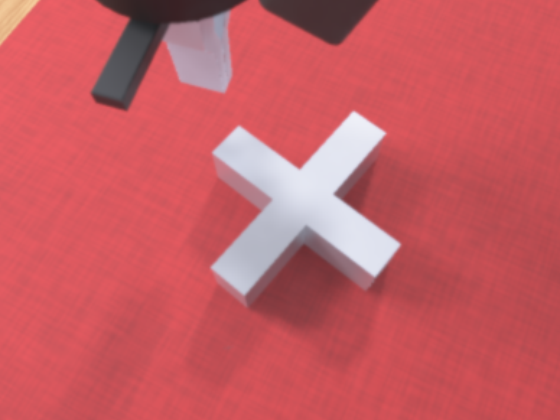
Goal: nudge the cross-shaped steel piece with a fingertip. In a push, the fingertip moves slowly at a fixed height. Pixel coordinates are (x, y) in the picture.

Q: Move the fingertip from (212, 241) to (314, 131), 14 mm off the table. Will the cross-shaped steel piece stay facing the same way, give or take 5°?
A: No
